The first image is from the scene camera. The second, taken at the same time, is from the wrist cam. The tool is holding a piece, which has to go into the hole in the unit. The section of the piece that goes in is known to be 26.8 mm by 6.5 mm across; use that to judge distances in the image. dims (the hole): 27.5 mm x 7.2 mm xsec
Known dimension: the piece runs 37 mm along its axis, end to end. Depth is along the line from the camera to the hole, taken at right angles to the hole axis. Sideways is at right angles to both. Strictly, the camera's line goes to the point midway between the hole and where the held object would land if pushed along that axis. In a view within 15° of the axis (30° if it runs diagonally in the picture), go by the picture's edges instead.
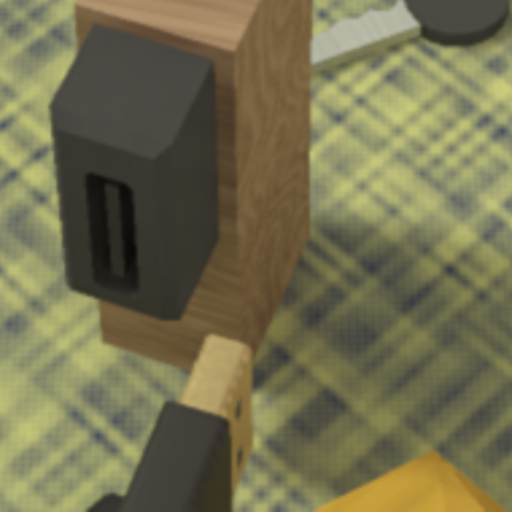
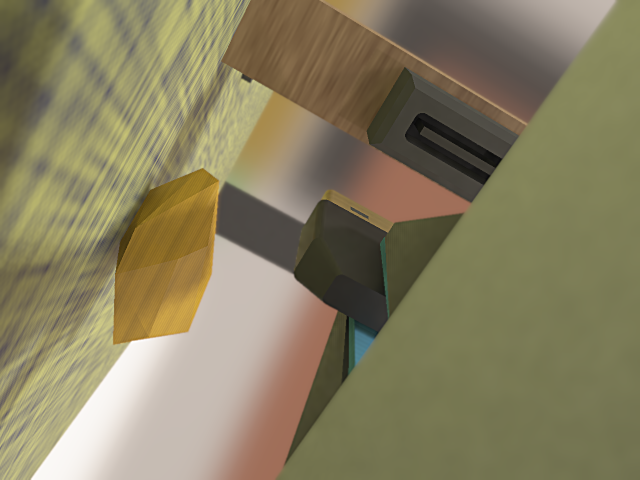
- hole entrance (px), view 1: (112, 236)
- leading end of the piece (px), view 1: (230, 392)
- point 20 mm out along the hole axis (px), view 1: (53, 353)
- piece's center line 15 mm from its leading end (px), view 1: (192, 485)
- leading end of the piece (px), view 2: (374, 228)
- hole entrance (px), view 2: (462, 154)
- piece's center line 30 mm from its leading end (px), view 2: (381, 294)
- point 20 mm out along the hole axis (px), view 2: (482, 179)
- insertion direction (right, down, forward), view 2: [0.03, -0.37, 0.93]
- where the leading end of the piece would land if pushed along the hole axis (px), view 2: (372, 211)
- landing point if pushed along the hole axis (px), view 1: (260, 326)
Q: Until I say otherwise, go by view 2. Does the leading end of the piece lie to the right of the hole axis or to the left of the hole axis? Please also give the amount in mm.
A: left, 23.8 mm
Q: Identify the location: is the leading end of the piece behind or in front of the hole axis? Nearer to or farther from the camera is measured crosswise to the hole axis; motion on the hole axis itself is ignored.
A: behind
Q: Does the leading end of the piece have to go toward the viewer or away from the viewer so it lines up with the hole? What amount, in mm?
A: toward, 4.3 mm
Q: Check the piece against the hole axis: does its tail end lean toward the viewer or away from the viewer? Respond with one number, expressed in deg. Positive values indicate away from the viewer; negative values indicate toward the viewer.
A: +1
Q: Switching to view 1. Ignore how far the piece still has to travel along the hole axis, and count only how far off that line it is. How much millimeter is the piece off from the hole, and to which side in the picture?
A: 23.8 mm to the right
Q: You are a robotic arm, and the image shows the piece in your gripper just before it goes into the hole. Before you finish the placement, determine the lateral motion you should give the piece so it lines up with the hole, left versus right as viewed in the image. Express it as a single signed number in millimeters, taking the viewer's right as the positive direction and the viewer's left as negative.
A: -23.8 mm
